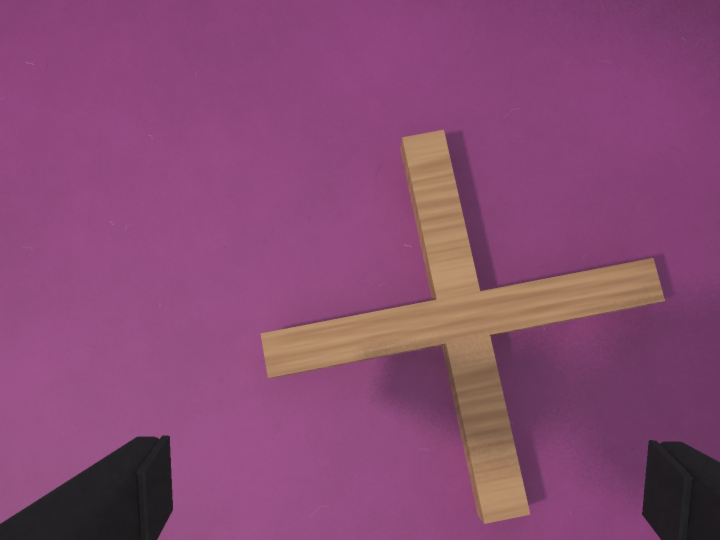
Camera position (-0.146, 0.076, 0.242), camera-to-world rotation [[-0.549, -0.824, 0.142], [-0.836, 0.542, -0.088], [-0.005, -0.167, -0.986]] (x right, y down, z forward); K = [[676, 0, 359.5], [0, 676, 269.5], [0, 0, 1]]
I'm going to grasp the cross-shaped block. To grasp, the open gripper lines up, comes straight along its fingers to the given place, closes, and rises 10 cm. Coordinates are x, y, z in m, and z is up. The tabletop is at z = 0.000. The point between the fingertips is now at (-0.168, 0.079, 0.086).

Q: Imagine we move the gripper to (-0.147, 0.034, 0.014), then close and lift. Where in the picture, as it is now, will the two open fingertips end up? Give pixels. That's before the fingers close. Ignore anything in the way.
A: (314, 319) and (625, 321)

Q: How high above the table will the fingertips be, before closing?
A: 0.014 m

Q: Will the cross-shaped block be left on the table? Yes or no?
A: Yes
